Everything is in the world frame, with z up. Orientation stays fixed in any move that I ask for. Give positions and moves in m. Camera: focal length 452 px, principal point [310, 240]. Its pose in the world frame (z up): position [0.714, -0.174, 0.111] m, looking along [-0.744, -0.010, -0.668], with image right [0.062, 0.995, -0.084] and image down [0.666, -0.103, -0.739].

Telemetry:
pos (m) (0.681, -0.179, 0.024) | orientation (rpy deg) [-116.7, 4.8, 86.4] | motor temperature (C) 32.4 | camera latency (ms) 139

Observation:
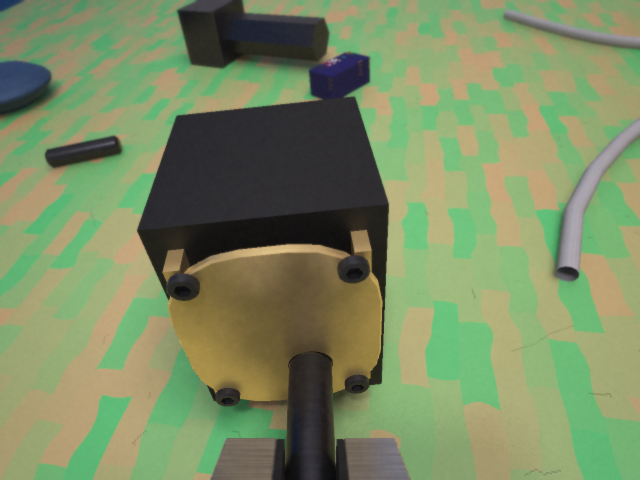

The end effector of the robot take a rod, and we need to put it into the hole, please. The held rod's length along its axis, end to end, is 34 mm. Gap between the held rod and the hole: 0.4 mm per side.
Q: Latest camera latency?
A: 139 ms

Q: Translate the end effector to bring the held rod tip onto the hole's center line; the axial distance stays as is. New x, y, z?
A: (0.681, -0.179, 0.022)
